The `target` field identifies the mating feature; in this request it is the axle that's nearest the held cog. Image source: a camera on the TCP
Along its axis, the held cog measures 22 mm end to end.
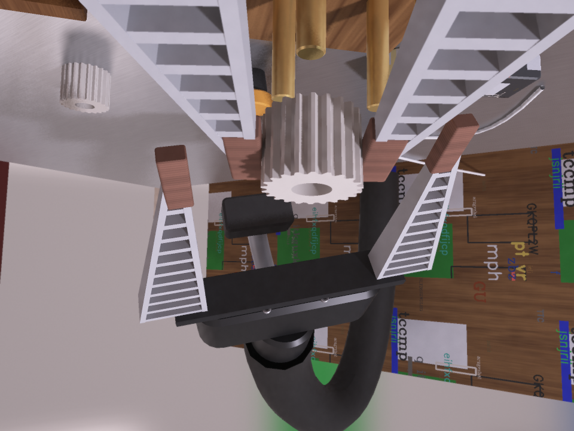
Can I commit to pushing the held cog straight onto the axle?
No. Tilt the held cog's tail end 9 degrees farther from the camera, pivoting on its leading end. Move the held cog 3.6 mm farther from the camera. Then guide it straight on.

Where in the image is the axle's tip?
[310, 54]

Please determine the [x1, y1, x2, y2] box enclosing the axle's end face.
[297, 47, 323, 59]

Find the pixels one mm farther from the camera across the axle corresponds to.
1.5

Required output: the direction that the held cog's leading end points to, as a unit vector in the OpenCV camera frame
[0.02, -0.97, 0.26]

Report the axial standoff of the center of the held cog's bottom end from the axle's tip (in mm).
21.0

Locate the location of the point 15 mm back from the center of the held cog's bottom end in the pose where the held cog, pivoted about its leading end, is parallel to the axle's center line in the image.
[311, 169]

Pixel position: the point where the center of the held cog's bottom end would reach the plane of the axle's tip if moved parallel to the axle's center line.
[312, 48]

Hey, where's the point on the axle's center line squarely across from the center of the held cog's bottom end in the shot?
[310, 121]

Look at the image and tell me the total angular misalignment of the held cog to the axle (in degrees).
9
